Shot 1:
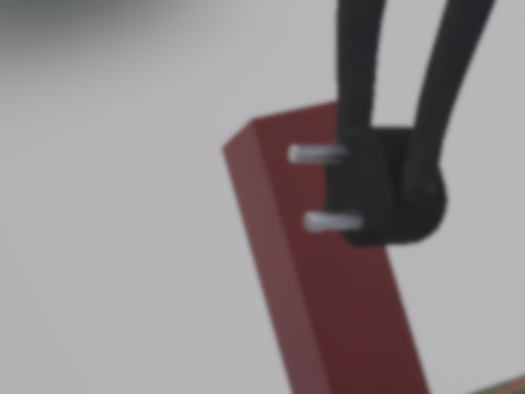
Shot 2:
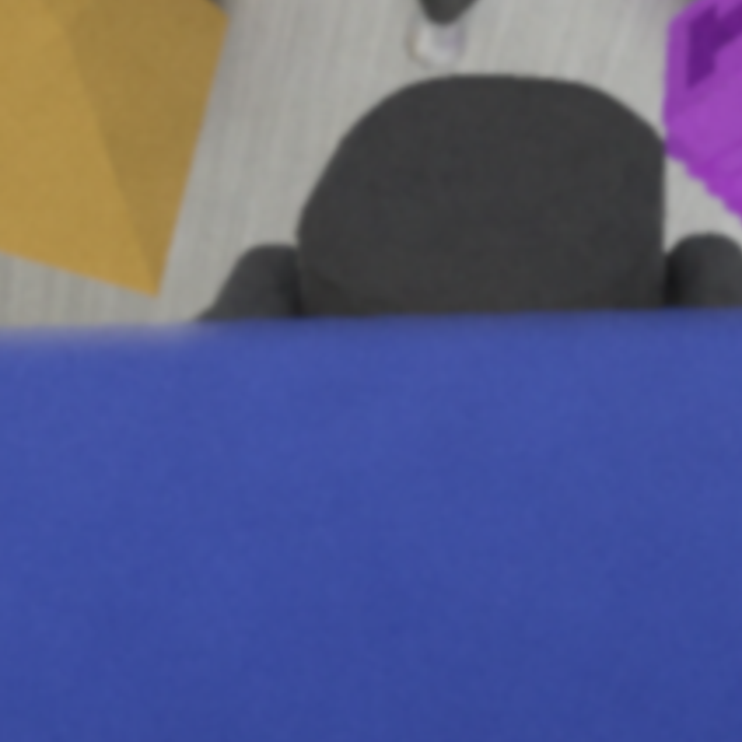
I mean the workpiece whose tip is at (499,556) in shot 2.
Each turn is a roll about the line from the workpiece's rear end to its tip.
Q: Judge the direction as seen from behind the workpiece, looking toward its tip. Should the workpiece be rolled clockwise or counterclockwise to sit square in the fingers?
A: counterclockwise
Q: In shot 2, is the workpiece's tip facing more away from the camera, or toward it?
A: away
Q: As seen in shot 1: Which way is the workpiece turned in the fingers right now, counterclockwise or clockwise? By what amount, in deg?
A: counterclockwise, 12.7 deg
